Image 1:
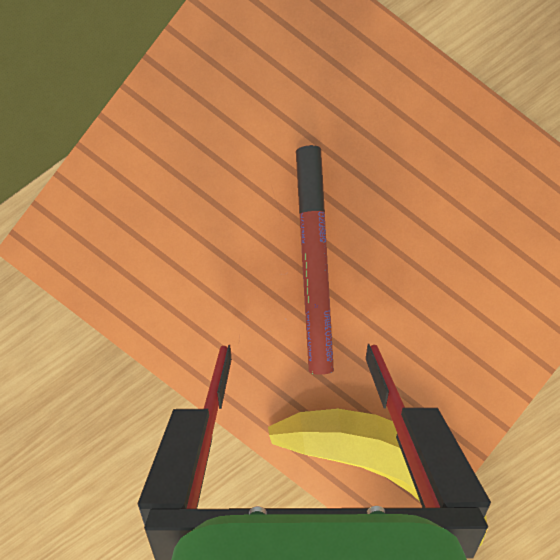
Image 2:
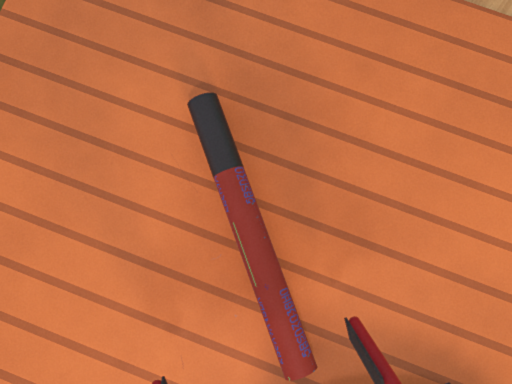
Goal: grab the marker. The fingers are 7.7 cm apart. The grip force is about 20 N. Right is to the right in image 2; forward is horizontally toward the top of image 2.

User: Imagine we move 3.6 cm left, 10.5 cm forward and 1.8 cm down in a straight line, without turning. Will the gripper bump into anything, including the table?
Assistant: No.
